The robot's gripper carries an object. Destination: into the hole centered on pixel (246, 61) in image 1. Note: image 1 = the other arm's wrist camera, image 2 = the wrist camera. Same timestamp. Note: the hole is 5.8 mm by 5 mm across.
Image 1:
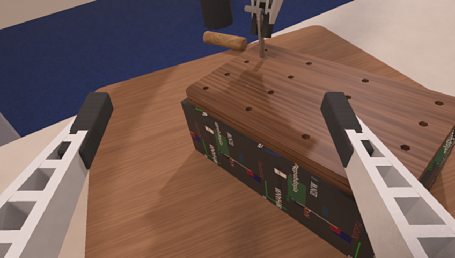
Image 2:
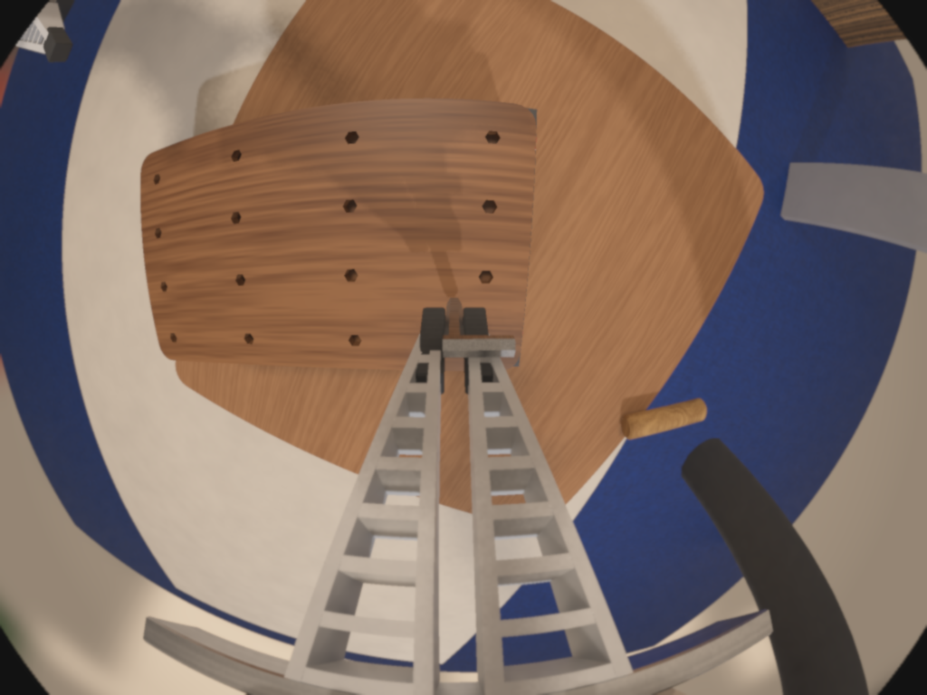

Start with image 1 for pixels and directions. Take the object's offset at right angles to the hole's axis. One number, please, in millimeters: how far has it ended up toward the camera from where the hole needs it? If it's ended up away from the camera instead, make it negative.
+1.3 mm
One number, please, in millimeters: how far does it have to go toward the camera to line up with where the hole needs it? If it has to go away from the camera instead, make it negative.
-1.3 mm
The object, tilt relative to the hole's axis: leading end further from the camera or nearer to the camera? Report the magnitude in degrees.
Further, 1°
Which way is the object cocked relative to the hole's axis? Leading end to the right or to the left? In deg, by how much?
Left, 1°
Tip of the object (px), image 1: (262, 56)
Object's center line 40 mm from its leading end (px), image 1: (259, 14)
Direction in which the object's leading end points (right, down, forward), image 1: [0.14, 0.74, 0.66]
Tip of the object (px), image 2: (454, 303)
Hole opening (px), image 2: (486, 277)
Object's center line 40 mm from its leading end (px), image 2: (454, 342)
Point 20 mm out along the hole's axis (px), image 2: (492, 287)
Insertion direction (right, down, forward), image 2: [-0.04, -0.37, 0.93]
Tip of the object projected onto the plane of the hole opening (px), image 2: (454, 301)
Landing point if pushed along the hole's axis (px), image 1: (262, 60)
